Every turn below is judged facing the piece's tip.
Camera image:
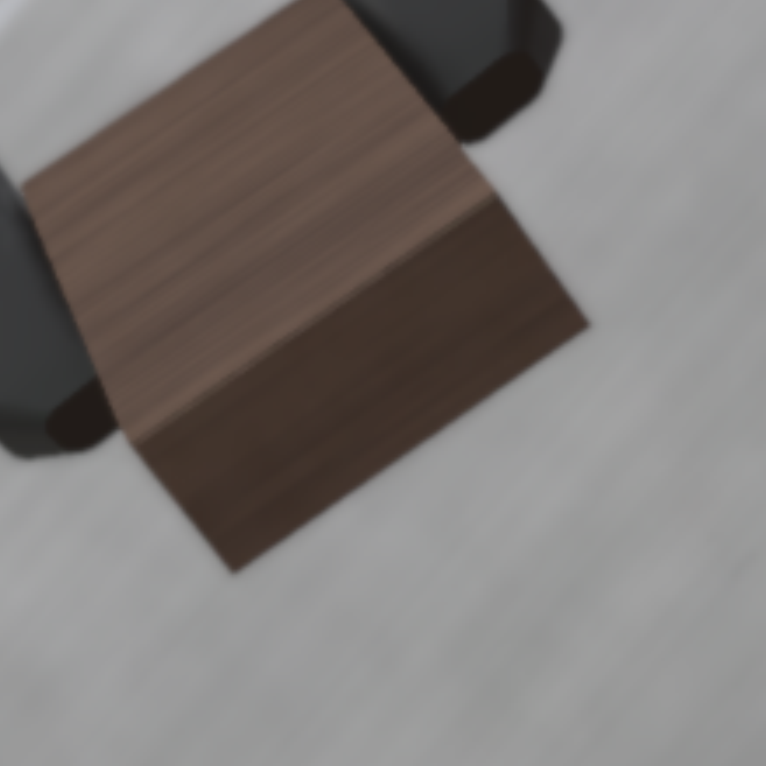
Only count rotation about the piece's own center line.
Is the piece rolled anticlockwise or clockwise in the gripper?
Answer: clockwise
